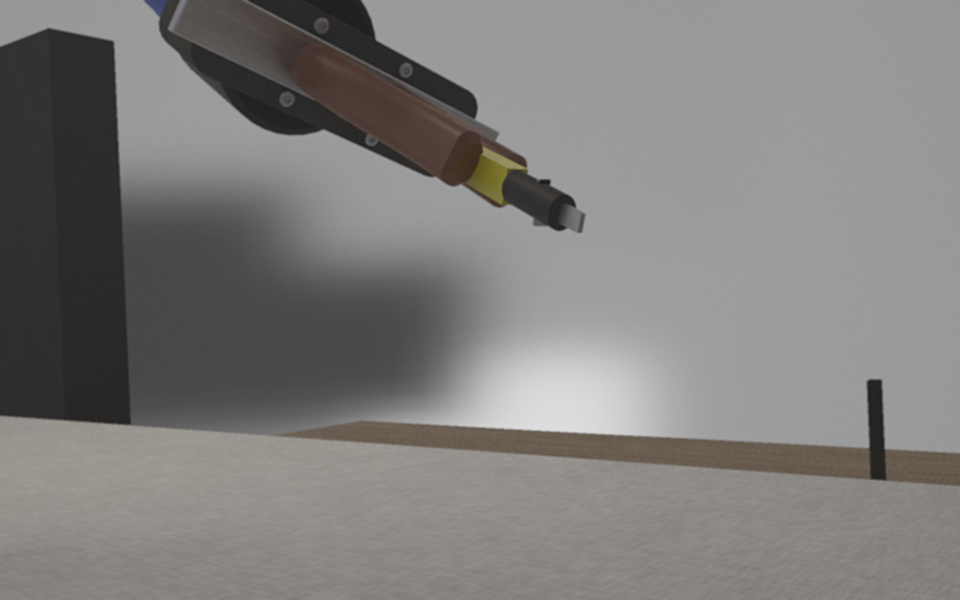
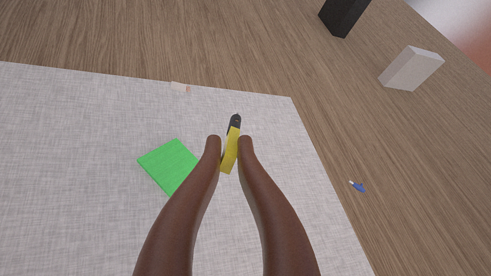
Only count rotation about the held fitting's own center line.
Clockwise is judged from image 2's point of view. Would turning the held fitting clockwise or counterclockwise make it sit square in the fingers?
counterclockwise
